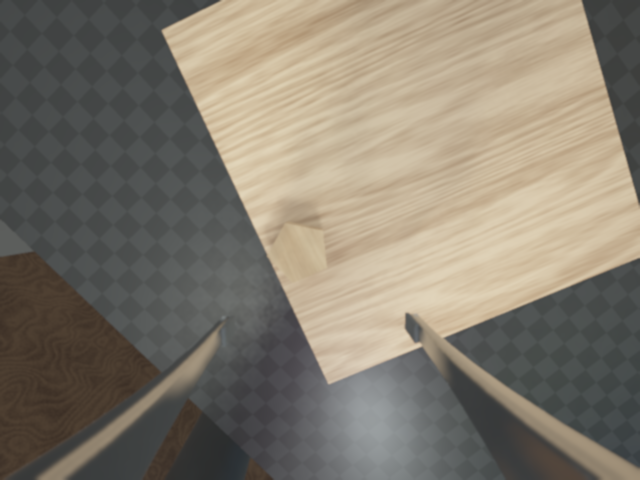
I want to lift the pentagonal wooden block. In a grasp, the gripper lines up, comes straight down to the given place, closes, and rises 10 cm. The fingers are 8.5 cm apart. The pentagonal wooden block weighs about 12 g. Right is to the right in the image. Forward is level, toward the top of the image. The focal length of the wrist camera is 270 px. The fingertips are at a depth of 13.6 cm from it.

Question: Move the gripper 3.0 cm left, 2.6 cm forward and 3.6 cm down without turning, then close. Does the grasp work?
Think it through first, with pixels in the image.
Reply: Open fingertips: (202, 257) and (339, 255)
Their height above the table: 3.3 cm
Way in: clear.
Between the pads: nothing. They close 1.6 cm short of it.
Answer: No.
